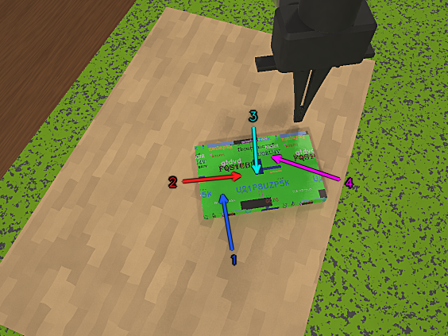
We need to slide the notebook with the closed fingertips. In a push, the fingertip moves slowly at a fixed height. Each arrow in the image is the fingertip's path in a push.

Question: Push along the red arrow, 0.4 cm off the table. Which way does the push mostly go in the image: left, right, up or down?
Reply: right

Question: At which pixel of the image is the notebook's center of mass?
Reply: (258, 173)

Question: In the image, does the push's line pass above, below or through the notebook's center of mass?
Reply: Through it

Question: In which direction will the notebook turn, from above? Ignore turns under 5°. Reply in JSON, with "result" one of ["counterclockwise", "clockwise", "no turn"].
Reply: {"result": "no turn"}
